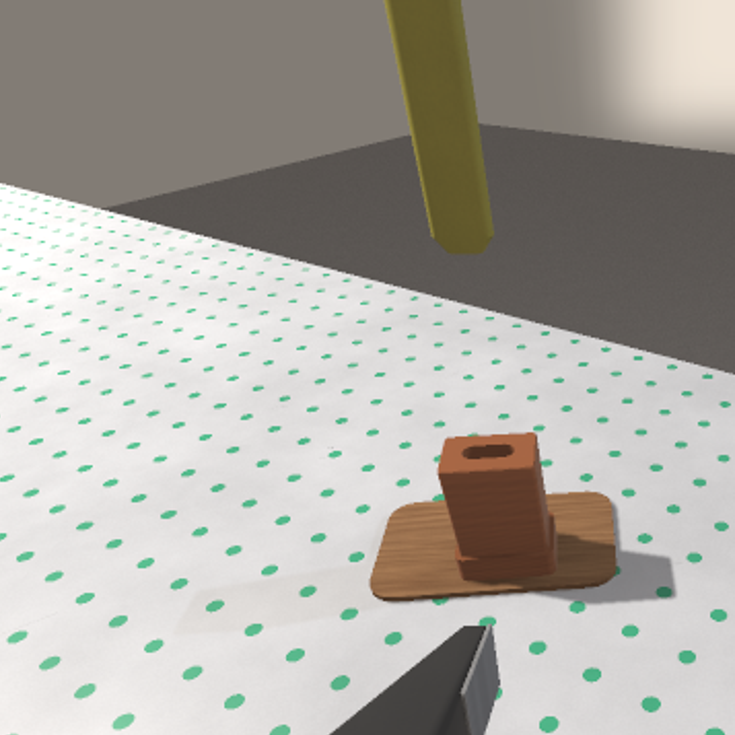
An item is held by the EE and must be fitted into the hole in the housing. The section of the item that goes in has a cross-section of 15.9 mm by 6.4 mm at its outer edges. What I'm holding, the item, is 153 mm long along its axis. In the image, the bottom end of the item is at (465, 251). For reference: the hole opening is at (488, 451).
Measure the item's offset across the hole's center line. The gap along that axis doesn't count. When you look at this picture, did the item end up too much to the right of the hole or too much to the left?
right
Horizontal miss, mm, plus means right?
5.1 mm
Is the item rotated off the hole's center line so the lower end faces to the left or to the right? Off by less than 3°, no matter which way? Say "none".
none
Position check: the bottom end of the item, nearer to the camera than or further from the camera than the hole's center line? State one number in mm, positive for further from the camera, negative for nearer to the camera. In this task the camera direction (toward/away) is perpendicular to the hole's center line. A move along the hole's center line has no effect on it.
-7.9
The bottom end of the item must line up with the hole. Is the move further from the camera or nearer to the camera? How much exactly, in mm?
Further, 7.9 mm
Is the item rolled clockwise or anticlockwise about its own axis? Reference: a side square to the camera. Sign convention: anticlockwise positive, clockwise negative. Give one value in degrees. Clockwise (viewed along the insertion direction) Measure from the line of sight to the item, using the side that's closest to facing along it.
-11.0
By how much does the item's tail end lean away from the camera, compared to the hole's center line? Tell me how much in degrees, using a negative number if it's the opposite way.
0.0
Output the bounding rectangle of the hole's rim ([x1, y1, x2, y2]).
[461, 444, 514, 459]
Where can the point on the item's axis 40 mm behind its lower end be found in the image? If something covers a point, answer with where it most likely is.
(432, 56)
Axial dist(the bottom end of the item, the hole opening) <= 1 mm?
No
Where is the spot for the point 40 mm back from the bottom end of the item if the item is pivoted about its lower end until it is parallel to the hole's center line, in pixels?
(428, 56)
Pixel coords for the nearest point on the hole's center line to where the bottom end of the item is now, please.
(444, 244)
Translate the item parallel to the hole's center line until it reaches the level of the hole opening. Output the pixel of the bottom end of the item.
(506, 461)
